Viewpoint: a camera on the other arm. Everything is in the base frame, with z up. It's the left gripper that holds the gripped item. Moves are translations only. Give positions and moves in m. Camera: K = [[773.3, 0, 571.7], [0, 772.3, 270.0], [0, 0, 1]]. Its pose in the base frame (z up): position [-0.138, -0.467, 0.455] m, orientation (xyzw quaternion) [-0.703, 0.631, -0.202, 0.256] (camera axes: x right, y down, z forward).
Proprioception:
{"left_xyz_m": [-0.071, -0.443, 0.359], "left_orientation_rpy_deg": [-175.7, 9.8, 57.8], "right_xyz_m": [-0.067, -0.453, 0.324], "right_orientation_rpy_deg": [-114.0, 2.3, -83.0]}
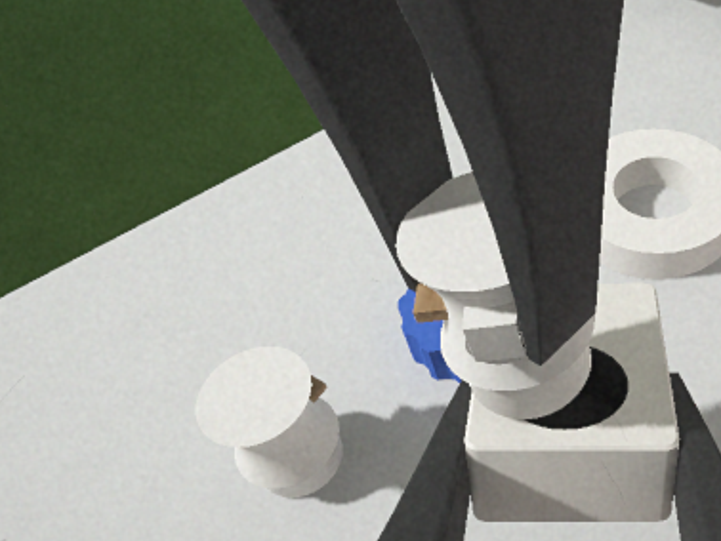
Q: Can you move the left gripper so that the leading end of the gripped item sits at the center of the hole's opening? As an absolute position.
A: [-0.071, -0.449, 0.355]
